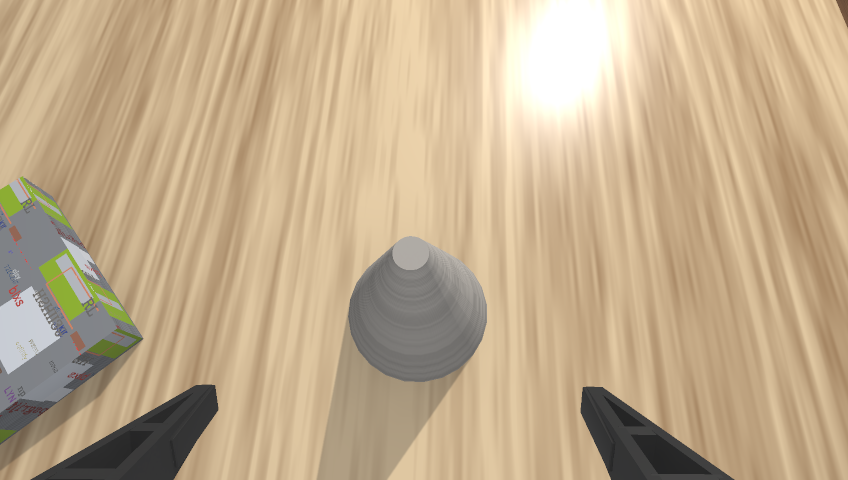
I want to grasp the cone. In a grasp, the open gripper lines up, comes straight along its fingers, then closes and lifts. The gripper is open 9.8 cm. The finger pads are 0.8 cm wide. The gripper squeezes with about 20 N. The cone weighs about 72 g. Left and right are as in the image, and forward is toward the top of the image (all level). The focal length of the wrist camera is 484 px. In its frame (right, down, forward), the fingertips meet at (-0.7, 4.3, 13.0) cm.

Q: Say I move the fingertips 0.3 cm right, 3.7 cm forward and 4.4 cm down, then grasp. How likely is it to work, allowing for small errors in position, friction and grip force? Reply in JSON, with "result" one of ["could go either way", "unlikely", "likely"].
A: {"result": "could go either way"}

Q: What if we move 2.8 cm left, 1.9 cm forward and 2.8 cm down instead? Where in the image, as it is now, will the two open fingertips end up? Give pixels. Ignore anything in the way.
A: (179, 348) and (468, 349)

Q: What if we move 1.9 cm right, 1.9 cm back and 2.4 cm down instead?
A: (301, 473) and (631, 476)

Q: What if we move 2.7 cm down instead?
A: (252, 406) and (557, 408)

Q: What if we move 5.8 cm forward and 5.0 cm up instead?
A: (170, 104) and (608, 101)

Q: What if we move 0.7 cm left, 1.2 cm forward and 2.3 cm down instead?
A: (231, 366) and (534, 367)

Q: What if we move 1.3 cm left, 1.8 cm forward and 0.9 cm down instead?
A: (197, 337) and (521, 338)

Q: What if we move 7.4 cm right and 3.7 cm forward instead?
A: (483, 268) and (816, 268)
